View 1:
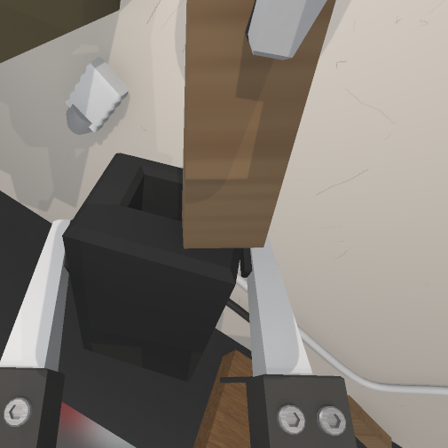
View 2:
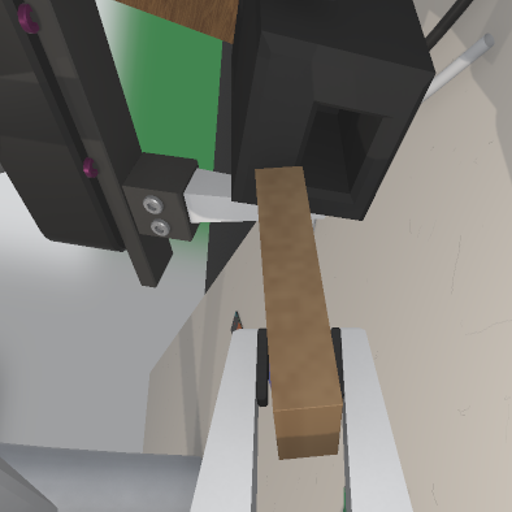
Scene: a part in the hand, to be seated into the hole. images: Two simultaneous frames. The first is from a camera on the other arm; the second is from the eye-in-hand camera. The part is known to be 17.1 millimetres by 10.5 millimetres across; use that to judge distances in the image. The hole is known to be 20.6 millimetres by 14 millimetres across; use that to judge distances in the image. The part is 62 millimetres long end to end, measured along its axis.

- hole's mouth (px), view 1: (175, 195)
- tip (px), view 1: (220, 231)
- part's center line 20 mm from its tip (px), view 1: (231, 152)
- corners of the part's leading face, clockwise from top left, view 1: (181, 216), (254, 214), (263, 247), (183, 249)
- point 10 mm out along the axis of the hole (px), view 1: (181, 161)
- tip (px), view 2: (280, 200)
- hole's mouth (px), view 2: (336, 158)
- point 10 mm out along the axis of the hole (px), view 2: (341, 190)
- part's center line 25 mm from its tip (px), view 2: (289, 274)
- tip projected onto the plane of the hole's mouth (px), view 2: (280, 196)
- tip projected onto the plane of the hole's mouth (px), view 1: (219, 235)
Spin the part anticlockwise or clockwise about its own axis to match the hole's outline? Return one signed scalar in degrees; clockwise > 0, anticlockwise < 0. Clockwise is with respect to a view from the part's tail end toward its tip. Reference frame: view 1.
15
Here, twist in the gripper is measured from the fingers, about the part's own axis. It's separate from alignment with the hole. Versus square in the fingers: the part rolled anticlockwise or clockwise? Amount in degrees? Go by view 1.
1° anticlockwise
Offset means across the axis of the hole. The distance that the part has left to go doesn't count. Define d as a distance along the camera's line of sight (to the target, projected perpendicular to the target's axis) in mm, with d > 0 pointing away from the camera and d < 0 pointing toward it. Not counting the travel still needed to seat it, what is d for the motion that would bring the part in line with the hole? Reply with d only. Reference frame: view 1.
10.3
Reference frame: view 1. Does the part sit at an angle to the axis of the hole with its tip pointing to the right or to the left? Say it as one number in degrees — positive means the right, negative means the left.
8
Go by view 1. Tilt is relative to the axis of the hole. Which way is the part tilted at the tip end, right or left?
Right
